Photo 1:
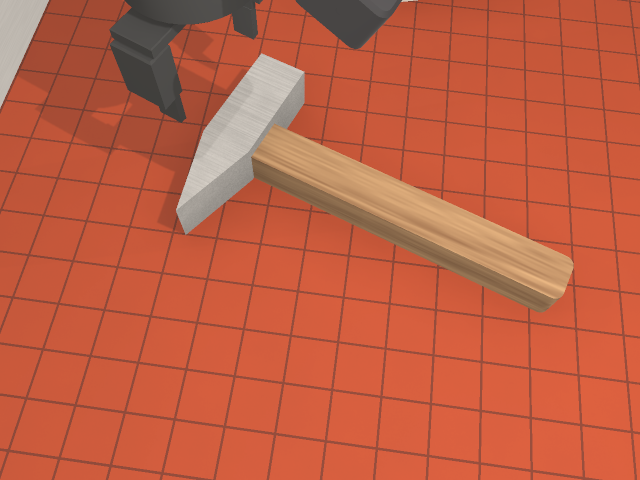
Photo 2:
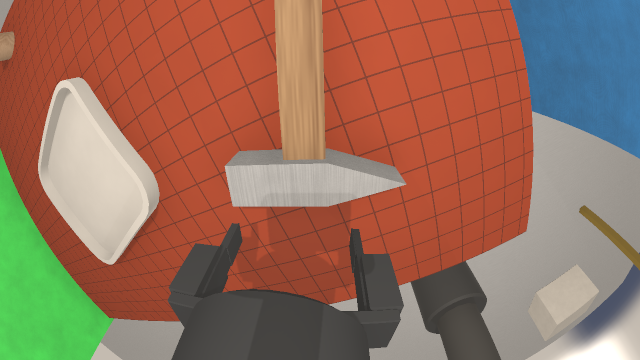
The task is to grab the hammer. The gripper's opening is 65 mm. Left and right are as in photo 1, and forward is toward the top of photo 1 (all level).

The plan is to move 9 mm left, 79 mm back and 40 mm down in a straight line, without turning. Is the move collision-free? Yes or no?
No
